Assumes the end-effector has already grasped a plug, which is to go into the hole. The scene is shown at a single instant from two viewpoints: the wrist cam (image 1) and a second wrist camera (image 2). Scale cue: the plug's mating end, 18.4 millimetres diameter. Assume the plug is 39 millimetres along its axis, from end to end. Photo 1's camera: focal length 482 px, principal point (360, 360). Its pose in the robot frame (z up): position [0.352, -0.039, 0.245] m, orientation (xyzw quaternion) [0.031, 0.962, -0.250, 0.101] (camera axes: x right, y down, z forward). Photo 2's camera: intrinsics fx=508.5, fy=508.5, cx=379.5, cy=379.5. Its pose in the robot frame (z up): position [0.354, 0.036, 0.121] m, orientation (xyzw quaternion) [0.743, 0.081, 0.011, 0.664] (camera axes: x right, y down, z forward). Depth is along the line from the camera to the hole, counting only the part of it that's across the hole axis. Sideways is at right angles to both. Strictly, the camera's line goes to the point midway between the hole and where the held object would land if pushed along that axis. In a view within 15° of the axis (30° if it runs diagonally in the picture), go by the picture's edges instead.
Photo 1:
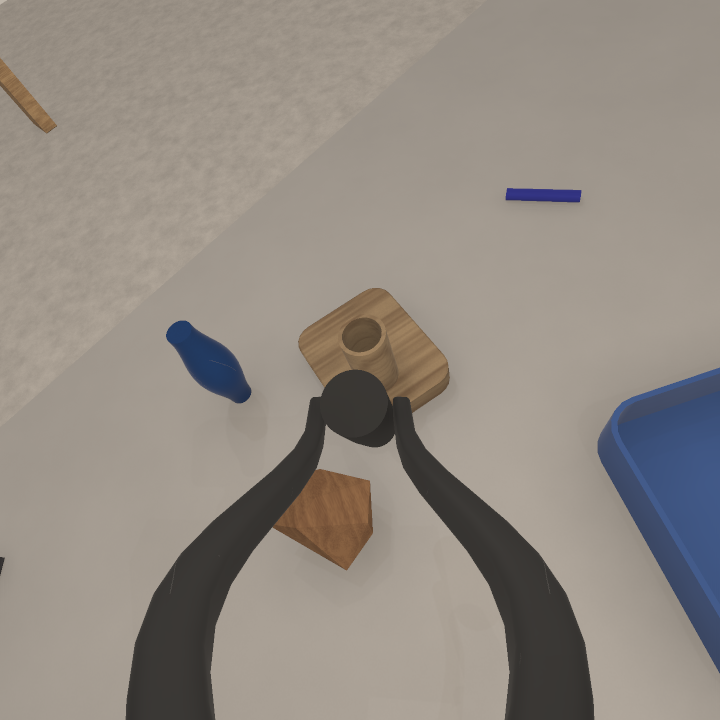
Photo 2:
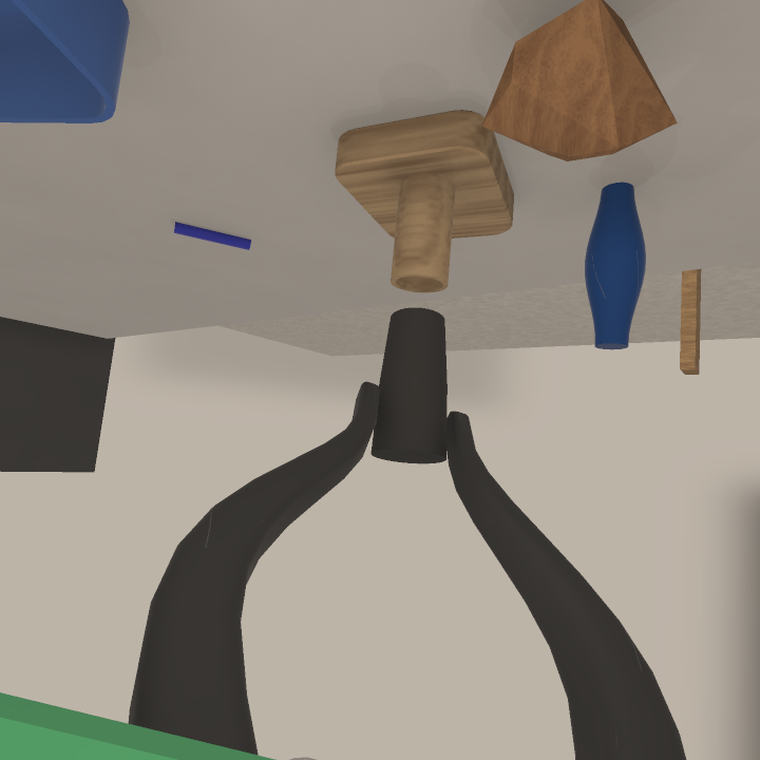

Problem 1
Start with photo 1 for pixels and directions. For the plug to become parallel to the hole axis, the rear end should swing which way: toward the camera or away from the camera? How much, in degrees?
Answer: Away, 11 degrees
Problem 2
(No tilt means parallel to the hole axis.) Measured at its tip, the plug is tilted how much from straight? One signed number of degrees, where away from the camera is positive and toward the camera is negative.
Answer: +11°
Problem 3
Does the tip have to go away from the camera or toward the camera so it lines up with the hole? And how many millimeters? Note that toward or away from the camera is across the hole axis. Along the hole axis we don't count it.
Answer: Away, 58.0 mm
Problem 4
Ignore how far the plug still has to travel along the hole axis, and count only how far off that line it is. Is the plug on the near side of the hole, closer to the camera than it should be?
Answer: Yes
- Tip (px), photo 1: (374, 425)
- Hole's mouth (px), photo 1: (361, 334)
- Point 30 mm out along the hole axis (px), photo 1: (346, 297)
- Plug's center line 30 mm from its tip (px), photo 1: (359, 409)
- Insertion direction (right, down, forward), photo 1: [0.21, 0.48, 0.85]
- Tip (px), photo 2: (417, 319)
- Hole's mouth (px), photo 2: (419, 284)
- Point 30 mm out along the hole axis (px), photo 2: (412, 357)
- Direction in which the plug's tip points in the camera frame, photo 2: [0.08, -0.95, 0.31]
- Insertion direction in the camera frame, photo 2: [0.09, -0.99, 0.12]
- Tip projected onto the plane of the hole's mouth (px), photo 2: (425, 221)
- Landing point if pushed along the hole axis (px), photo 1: (388, 451)
